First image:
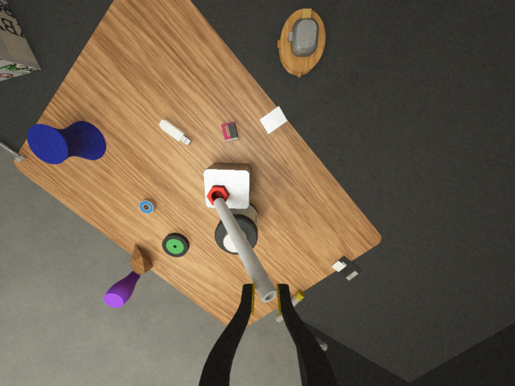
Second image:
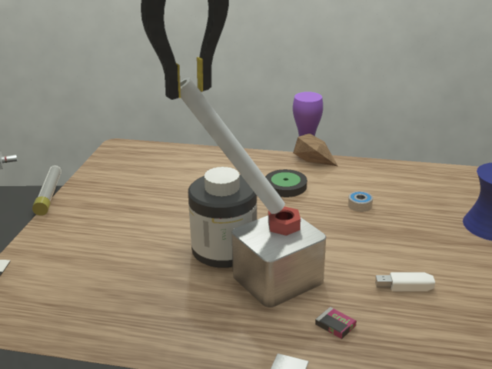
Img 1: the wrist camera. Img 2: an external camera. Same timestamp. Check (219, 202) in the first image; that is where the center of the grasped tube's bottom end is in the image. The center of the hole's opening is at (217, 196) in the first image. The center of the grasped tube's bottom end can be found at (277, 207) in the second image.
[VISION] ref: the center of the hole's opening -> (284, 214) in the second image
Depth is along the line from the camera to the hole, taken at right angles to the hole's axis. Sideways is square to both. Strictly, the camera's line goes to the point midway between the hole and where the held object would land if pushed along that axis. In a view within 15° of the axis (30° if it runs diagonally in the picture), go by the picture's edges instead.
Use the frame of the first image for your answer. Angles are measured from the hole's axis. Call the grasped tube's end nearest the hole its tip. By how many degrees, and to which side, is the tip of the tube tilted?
32° to the left
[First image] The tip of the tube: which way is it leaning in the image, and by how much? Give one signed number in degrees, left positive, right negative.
32°
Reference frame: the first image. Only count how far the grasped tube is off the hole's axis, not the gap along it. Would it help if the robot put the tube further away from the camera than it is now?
No
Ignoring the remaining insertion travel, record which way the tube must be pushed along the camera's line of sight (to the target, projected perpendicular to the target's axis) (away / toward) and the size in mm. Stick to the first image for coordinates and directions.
Toward, 3 mm
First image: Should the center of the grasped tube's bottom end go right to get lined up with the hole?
No
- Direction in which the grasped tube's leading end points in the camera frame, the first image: [-0.45, -0.53, 0.72]
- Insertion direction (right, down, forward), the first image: [0.03, -0.34, 0.94]
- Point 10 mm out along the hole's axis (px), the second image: (284, 204)
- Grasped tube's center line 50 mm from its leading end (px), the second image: (243, 163)
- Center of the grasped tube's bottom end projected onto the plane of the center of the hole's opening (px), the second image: (277, 213)
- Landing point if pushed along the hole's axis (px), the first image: (219, 200)
